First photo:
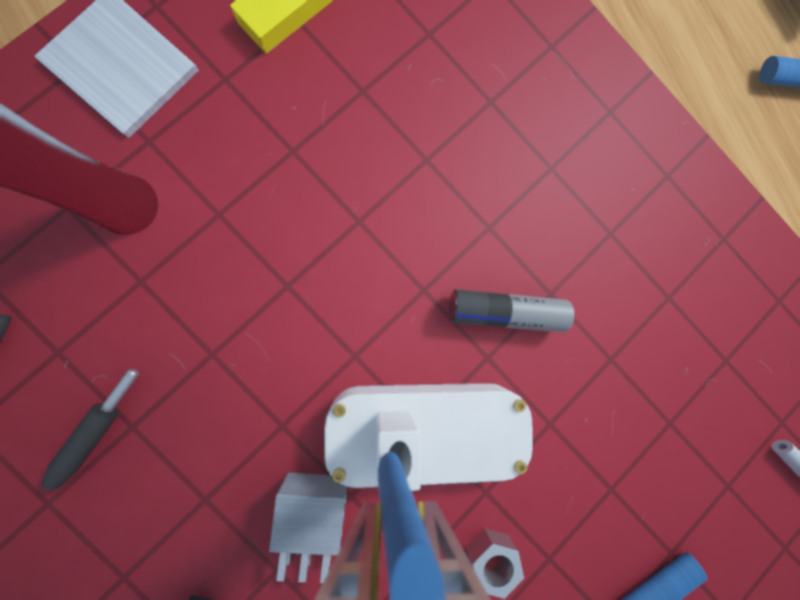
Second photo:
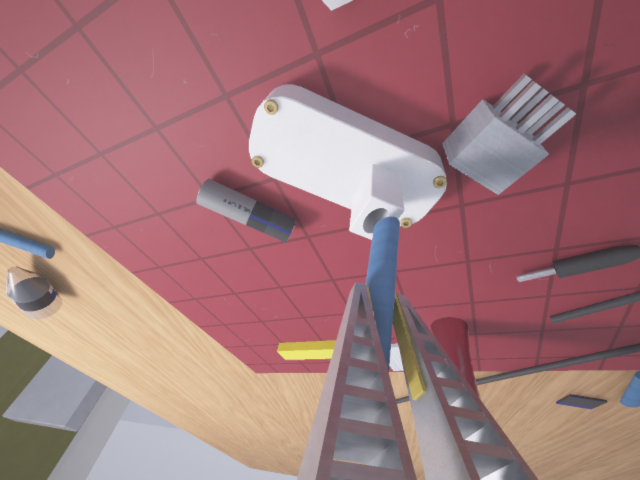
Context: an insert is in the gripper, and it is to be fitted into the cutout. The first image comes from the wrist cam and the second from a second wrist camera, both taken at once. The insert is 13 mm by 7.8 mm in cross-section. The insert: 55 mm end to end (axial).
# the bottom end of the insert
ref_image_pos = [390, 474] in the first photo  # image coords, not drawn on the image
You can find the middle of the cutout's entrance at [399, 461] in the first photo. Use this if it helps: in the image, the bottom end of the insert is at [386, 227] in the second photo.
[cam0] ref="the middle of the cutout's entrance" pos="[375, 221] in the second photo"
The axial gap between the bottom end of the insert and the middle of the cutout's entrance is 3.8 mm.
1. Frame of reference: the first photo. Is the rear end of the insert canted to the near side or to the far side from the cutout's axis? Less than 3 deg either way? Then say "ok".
near side

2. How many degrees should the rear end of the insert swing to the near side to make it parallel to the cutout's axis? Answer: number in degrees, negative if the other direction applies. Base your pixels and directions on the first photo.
-9

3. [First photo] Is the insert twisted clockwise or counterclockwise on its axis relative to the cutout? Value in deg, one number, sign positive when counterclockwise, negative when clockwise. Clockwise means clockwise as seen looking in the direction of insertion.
1

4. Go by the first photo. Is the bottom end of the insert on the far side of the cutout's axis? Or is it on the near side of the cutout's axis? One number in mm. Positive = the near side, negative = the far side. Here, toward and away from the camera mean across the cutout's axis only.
-1.5

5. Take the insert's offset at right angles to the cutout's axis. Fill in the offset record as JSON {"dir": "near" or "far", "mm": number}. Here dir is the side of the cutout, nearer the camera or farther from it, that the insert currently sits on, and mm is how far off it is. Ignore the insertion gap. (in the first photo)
{"dir": "far", "mm": 1.5}

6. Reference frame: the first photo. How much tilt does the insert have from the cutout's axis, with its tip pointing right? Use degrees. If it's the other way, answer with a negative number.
-2

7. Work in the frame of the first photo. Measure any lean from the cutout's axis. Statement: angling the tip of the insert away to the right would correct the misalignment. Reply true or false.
true
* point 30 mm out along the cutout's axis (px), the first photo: [411, 521]
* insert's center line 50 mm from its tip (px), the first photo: [412, 574]
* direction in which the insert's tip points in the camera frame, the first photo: [-0.10, 0.21, 0.97]
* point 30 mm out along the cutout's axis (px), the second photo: [374, 287]
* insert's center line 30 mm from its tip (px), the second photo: [377, 304]
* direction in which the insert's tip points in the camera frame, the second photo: [0.22, -0.78, 0.58]
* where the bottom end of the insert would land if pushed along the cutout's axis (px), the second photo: [386, 220]
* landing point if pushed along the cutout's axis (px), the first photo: [389, 468]
